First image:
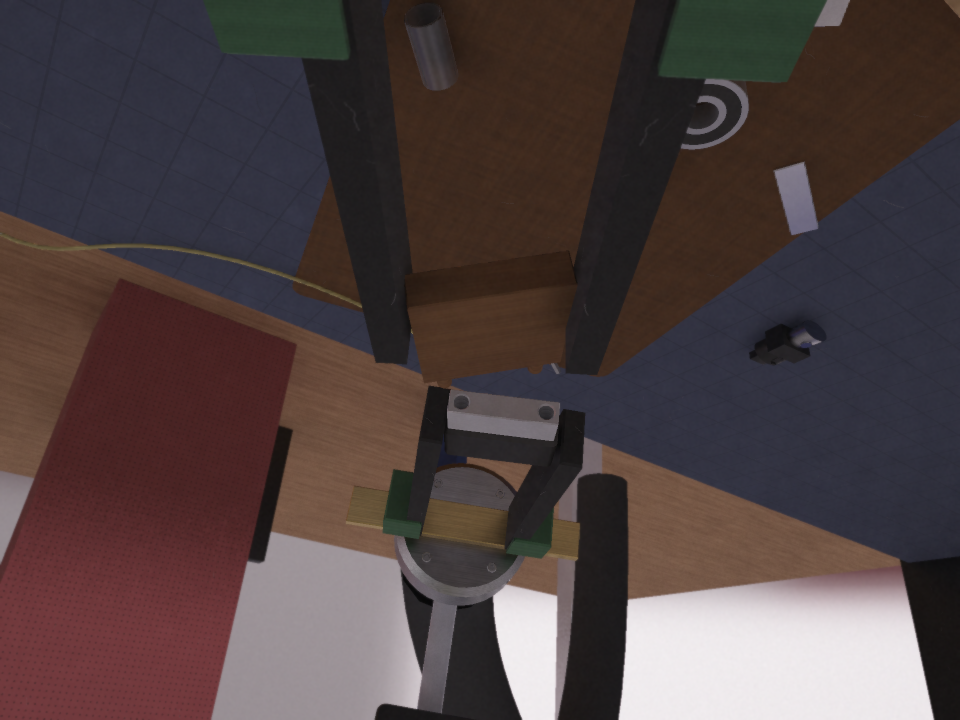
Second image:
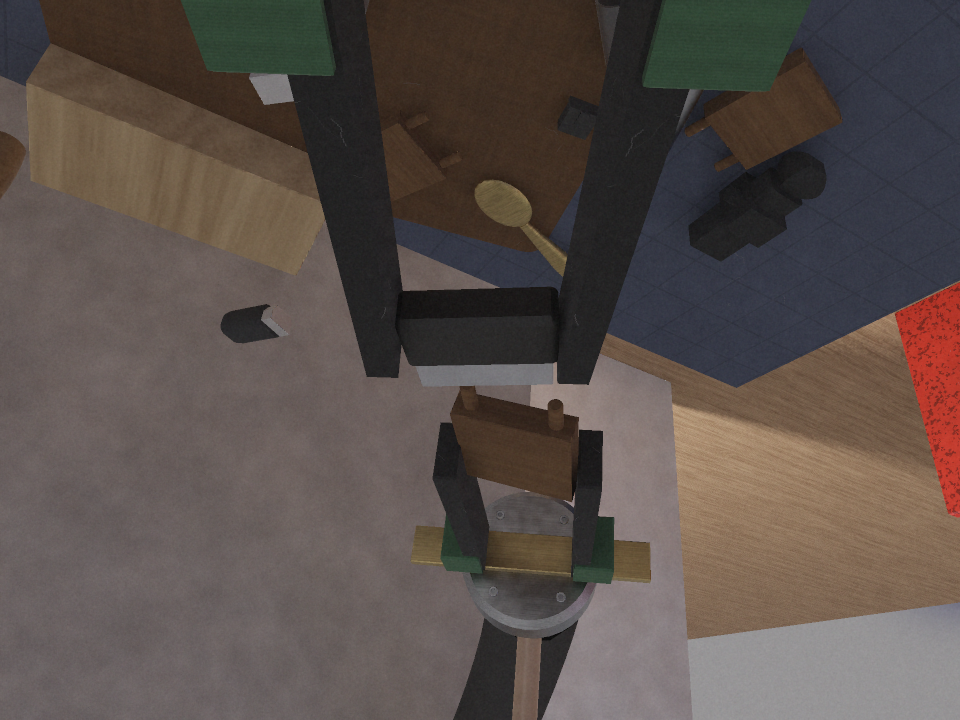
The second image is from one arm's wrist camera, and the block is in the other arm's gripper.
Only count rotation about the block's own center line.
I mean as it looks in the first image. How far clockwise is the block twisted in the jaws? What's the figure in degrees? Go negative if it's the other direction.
-12.5
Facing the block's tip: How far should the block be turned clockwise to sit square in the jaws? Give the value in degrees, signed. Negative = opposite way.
-12.5
